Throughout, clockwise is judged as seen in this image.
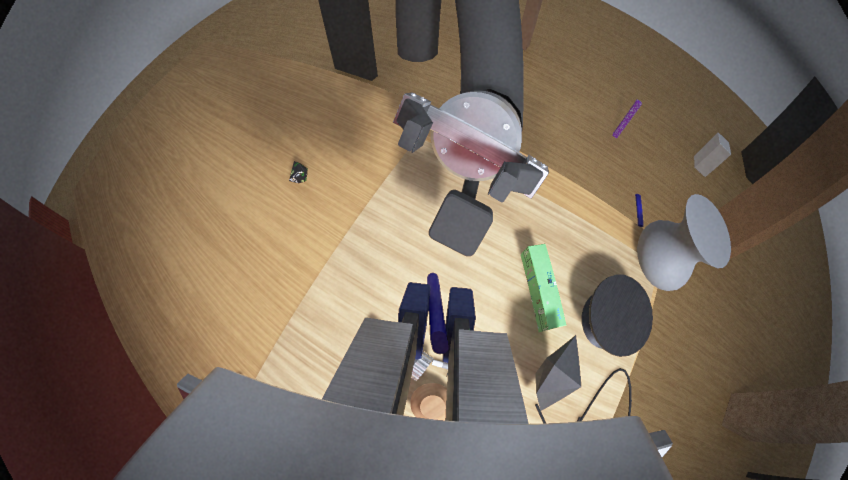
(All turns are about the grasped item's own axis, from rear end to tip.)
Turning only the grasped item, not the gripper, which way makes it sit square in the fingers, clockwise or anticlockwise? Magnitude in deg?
clockwise, 15.2°
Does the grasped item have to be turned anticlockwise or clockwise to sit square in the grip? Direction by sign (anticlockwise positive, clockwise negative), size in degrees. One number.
-15.2
